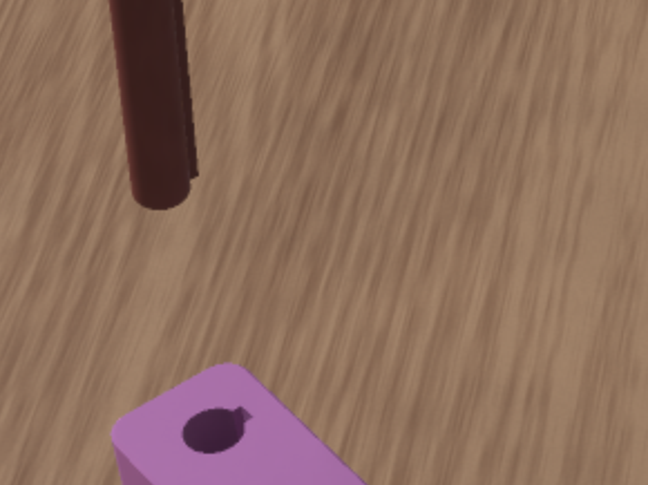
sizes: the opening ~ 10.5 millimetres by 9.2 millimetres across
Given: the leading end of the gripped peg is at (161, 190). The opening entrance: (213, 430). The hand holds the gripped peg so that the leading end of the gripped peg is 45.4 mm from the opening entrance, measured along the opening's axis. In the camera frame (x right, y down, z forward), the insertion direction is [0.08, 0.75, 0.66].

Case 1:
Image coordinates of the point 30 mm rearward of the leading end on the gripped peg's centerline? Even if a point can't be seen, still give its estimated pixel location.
(144, 36)

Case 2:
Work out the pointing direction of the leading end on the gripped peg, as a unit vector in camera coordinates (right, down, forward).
[-0.01, 0.65, 0.76]

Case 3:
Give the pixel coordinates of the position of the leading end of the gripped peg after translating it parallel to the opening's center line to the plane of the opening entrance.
(208, 424)

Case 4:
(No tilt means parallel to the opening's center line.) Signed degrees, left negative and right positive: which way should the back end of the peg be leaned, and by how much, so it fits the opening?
-3°

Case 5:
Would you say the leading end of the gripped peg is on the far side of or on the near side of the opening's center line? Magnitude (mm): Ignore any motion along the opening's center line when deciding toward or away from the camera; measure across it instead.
Far side, 1.5 mm

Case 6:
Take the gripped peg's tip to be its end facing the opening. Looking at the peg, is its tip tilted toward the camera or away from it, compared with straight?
away

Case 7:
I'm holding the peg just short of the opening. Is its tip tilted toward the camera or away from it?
Away from the camera.
